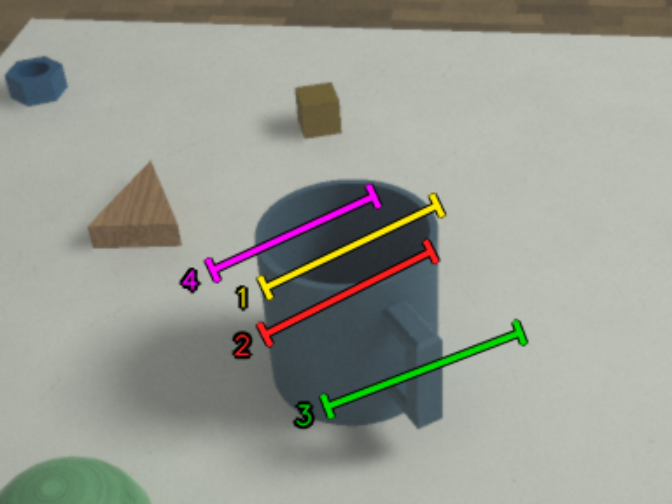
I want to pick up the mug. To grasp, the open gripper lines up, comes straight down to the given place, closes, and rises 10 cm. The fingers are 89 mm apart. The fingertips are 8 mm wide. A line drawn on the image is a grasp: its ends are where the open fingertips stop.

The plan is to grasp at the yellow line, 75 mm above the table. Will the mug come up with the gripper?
Yes
